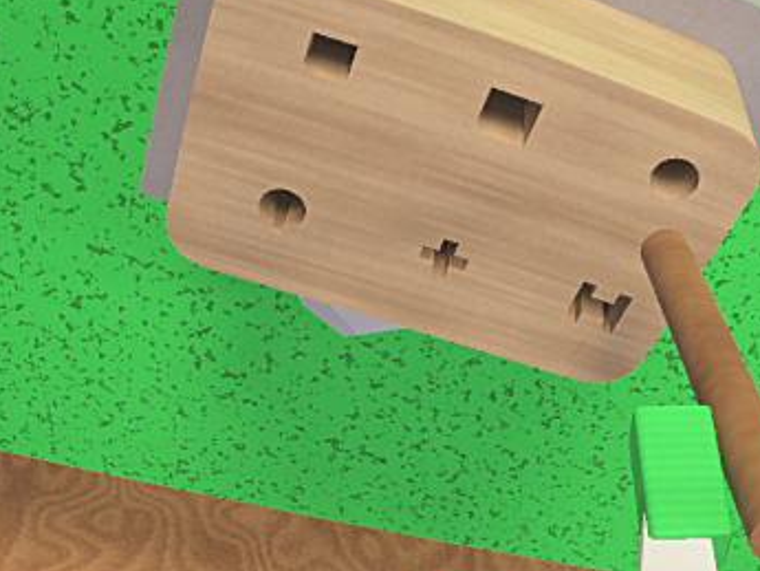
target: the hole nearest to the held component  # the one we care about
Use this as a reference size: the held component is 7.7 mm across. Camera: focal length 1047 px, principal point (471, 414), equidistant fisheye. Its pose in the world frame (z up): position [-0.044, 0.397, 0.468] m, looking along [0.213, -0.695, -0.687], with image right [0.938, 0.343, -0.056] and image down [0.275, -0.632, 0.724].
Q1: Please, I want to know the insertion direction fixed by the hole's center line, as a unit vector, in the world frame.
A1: [0.00, 0.00, -1.00]

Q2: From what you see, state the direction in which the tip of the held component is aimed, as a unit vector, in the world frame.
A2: [-0.03, -0.21, -0.98]

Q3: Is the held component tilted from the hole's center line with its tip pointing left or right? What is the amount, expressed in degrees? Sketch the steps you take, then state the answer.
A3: Tip at (664, 251)
50 mm back along its center line: (748, 447)
If it were straight, that would be at (694, 502)
The difference has a component of 59.2 px right
At about 8.29 px/mm, that's 59.2 / 8.29 = 7.1 mm
Its rear end leans asin(7.1 / 50) = 8° that way, so its tip points left
Final answer: 8 degrees left

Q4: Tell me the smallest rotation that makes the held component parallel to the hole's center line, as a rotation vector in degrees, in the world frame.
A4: [12, -2, 0]

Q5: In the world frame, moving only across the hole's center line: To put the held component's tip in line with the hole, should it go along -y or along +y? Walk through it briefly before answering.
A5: Move right ≈ 3.4 mm, along [0.83, 0.56, 0.00]
Move farther from the camera ≈ -4.2 mm, along [0.56, -0.83, 0.00]
y: 3.4 × 0.56 + -4.2 × -0.83 = 5.4 mm
Final answer: +y

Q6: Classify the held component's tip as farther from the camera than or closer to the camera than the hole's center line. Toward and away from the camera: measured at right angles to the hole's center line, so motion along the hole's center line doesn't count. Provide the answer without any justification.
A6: Farther

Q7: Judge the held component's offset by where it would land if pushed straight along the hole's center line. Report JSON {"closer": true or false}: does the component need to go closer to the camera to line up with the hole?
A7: {"closer": true}

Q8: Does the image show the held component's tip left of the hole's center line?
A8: Yes

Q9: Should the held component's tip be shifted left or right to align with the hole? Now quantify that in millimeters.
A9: 3.4 mm right

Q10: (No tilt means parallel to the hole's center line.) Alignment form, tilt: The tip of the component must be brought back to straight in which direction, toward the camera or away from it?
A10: The tip must be brought back 9° toward the camera.

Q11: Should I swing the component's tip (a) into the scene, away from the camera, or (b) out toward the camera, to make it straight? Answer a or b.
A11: b
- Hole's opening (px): (674, 179)
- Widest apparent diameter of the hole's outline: 50 px
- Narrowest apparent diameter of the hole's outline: 41 px
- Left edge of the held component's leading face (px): (640, 256)
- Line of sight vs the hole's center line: 34 degrees
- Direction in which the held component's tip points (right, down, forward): [-0.05, -0.59, 0.81]
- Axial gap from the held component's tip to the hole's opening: 13.1 mm
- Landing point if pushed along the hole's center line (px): (657, 203)
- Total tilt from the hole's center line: 12 degrees
